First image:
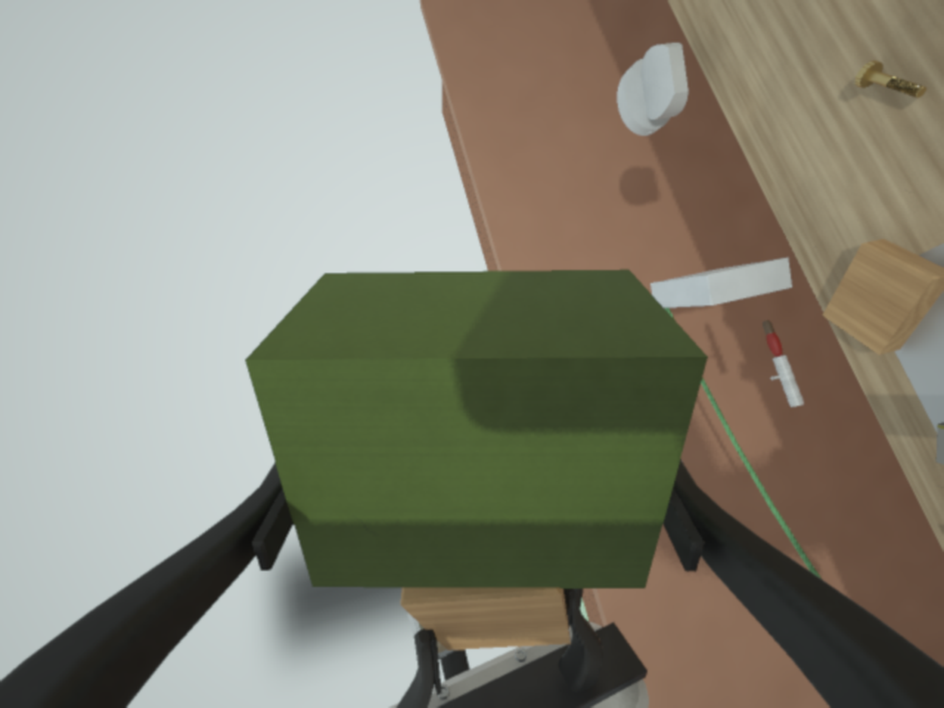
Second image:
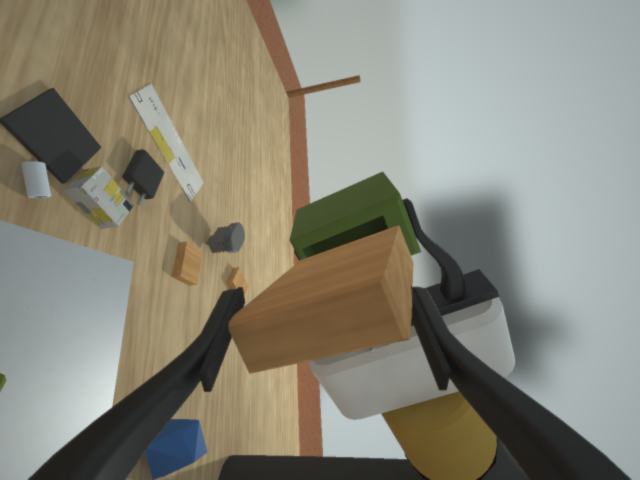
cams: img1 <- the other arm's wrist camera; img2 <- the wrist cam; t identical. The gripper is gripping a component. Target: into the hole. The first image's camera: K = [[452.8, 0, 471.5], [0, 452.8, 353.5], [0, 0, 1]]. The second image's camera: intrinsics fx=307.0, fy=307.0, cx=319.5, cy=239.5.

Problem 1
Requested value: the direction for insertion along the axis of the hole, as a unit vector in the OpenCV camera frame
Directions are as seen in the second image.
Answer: [0.01, -0.43, 0.90]
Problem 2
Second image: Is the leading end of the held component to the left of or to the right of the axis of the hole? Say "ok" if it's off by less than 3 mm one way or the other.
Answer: ok
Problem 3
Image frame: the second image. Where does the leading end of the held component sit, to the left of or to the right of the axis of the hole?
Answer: Right
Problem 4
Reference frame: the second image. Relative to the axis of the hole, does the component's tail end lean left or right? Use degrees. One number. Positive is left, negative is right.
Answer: +14.1
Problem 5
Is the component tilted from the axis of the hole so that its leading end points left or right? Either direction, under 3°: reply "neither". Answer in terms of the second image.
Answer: Right
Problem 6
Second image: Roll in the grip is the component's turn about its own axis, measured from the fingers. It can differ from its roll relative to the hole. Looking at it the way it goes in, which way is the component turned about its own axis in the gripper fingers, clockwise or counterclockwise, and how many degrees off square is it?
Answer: 22.7° counterclockwise
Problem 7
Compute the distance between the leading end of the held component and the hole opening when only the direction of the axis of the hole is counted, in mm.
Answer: 29
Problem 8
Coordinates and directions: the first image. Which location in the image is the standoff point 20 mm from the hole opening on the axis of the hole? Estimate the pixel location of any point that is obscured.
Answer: (492, 572)
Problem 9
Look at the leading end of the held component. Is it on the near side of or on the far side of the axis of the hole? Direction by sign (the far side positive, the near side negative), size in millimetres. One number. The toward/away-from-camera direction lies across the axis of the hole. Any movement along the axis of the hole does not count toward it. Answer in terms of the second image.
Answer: -8
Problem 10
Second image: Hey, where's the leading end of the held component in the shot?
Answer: (354, 260)
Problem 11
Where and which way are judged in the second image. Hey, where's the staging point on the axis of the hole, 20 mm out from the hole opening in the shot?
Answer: (351, 267)
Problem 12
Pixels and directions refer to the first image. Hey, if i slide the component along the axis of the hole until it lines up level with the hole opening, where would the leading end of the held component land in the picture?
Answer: (475, 480)
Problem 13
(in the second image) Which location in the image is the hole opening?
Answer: (347, 245)
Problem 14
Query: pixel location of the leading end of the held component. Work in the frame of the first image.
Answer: (477, 568)
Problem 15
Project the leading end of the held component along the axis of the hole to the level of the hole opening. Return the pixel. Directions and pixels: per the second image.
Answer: (348, 228)
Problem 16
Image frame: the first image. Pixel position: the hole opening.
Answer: (493, 508)
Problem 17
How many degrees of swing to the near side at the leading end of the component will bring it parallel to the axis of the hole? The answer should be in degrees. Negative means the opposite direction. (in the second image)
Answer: +13.9
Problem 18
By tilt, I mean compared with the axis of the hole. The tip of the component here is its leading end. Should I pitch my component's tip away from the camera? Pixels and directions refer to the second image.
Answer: No.
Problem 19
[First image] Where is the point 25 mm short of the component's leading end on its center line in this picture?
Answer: (494, 599)
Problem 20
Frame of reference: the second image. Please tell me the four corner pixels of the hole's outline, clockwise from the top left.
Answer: (301, 248), (383, 215), (394, 242), (315, 273)
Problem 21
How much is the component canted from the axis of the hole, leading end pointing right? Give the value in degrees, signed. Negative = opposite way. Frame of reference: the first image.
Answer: -10.3
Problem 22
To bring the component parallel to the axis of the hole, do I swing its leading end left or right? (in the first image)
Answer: Right
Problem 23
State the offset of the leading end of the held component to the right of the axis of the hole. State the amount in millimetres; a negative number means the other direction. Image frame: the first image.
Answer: -4
